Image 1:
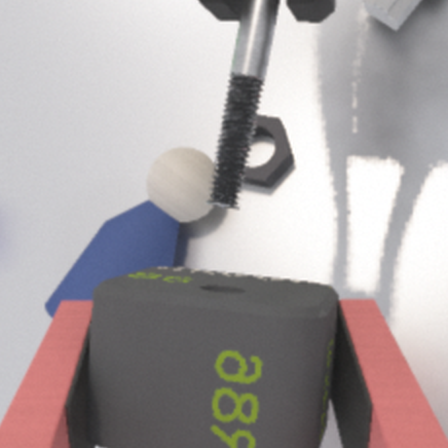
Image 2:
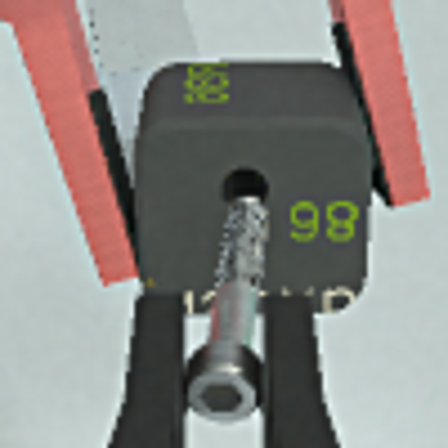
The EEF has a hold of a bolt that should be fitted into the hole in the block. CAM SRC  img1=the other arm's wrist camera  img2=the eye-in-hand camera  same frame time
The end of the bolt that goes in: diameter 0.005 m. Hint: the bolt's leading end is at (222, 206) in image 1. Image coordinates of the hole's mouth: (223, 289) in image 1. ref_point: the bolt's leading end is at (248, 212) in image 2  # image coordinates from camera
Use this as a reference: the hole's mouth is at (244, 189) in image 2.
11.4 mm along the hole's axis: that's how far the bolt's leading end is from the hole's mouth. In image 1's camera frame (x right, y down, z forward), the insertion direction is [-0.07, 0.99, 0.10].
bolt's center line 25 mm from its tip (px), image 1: (258, 19)
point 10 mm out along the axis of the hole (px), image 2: (246, 226)
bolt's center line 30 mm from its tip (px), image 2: (224, 375)
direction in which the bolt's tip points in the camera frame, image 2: [0.10, -0.55, 0.83]
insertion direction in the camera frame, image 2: [0.00, -0.49, 0.87]
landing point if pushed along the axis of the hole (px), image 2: (246, 170)
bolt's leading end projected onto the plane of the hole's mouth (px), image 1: (216, 291)
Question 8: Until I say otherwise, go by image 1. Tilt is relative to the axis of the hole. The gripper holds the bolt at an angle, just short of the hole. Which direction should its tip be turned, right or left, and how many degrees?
Right, 6 degrees
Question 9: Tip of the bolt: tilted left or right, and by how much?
Left by 6°
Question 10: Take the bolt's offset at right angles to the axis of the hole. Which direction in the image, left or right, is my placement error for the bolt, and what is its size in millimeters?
Left, 1 mm
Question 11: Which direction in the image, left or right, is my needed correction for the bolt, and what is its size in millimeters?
Right, 1 mm
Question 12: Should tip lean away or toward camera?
away
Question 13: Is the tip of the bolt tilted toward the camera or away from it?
toward
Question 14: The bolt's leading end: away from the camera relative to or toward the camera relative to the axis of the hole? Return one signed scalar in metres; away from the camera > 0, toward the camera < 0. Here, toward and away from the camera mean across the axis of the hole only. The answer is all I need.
-0.003
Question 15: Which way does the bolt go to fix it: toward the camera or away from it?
Away from the camera, 3 mm.
